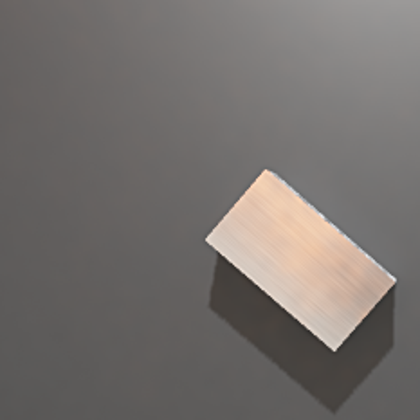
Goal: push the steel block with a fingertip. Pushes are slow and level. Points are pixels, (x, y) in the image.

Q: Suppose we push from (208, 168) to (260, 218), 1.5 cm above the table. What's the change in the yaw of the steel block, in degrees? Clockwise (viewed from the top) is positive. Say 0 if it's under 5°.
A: 0
